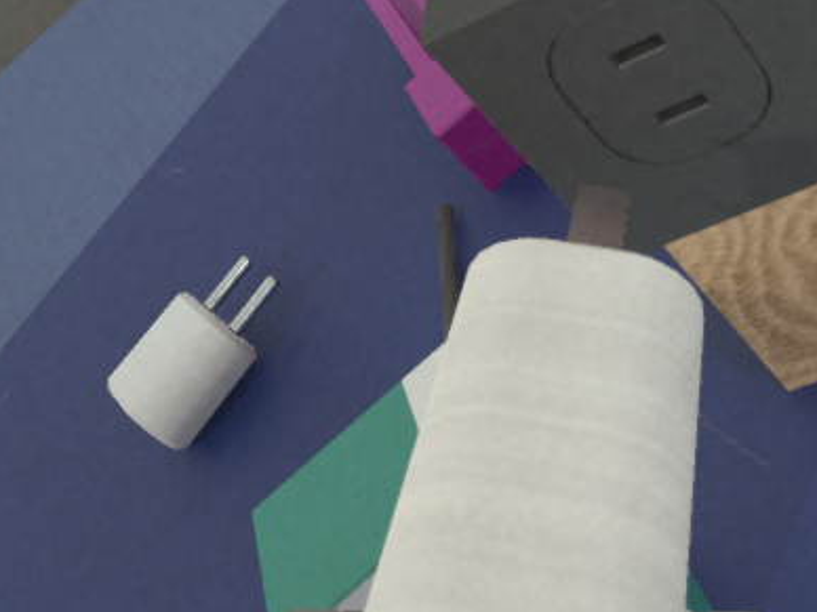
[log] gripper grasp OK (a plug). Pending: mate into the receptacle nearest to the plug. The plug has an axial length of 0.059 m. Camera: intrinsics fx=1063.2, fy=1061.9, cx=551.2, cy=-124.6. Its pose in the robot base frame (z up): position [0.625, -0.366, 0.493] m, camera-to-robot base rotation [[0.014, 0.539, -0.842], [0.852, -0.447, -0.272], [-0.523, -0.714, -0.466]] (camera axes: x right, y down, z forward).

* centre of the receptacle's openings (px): x=661, y=81
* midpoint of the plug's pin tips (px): x=602, y=225
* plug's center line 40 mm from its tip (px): x=544, y=547
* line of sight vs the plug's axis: 48°
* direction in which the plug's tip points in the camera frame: [0.18, -0.49, 0.85]
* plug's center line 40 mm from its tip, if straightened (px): x=625, y=565
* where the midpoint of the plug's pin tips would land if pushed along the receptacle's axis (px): x=596, y=132
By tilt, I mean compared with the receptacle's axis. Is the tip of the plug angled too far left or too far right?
Too far right
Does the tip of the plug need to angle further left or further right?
Further left
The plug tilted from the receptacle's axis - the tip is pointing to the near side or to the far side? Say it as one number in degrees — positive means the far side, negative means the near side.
4
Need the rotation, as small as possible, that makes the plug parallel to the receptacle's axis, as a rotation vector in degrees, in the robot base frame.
[0, 8, 8]
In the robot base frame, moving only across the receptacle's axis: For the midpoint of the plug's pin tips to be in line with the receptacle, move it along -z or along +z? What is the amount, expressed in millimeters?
+z, 3.7 mm
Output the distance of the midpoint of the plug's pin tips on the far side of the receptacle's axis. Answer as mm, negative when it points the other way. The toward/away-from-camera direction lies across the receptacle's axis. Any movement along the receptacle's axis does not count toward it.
8.6
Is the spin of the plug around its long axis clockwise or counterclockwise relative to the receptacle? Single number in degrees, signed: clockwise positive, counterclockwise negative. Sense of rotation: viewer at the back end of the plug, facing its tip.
32
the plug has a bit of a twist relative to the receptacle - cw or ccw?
cw
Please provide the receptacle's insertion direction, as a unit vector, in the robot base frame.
[-1.00, 0.00, 0.00]
